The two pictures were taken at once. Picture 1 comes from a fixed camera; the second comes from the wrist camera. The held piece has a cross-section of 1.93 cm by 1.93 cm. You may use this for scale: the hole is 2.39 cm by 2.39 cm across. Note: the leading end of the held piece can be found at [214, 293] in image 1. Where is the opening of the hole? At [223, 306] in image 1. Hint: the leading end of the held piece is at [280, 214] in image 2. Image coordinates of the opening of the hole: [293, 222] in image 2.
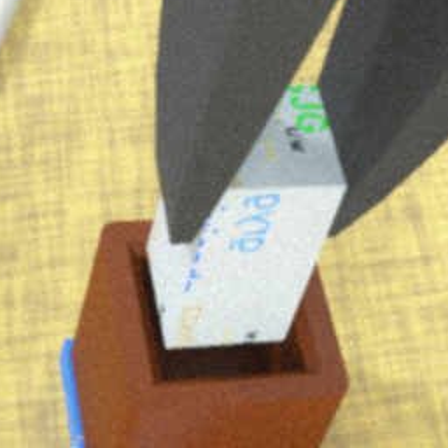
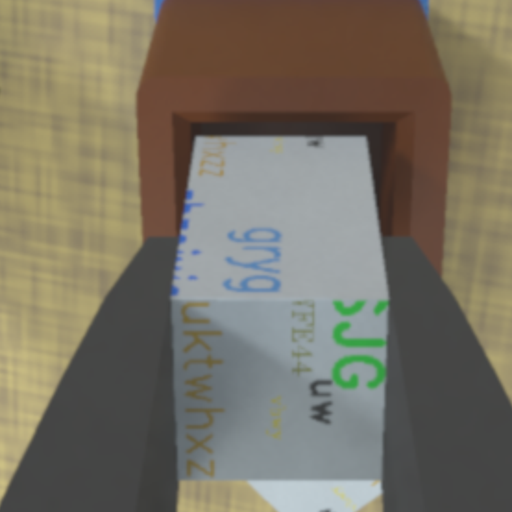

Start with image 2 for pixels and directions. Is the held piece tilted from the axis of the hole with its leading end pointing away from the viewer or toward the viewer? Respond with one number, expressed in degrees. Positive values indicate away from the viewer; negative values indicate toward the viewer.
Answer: -0.1
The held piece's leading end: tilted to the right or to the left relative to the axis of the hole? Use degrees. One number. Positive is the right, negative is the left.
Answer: 0.2
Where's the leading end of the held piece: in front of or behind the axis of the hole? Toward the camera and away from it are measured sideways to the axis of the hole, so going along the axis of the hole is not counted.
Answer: In front
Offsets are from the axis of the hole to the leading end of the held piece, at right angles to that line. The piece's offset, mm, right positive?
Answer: -1.4 mm
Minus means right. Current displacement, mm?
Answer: 1.4 mm
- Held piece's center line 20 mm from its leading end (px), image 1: [239, 219]
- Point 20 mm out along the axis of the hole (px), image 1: [249, 232]
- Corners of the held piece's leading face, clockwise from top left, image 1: [146, 247], [259, 242], [283, 340], [166, 348]
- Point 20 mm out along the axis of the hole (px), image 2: [294, 300]
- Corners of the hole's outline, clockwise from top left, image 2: [189, 127], [398, 127], [390, 312], [194, 312]
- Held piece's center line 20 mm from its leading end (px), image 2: [280, 292]
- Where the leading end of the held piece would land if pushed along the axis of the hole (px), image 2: [280, 209]
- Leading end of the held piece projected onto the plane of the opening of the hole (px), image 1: [212, 298]
